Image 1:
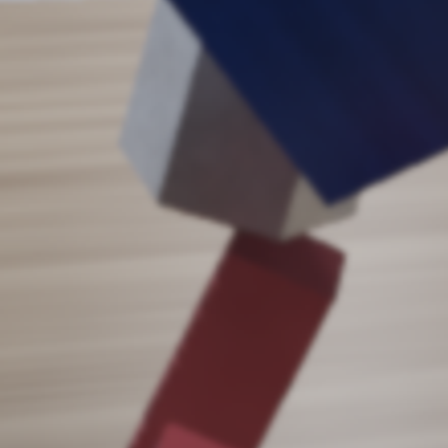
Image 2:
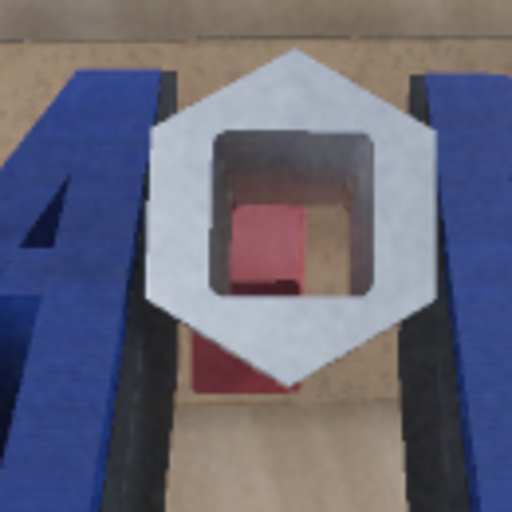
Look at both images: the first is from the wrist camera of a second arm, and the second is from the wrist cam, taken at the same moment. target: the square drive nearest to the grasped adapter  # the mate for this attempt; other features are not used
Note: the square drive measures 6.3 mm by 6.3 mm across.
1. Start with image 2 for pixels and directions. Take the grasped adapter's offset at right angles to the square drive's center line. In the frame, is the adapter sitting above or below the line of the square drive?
Above
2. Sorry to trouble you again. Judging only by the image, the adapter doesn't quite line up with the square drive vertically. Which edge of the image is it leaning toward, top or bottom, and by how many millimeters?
Top, 4 mm
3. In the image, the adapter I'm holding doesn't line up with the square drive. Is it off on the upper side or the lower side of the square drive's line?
upper
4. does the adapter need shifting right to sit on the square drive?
no
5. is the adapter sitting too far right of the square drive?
yes
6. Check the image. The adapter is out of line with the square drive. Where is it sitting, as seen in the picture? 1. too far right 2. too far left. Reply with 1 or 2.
1
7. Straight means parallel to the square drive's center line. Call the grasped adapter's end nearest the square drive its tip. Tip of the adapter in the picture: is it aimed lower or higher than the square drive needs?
lower
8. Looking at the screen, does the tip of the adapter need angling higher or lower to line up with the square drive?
Higher
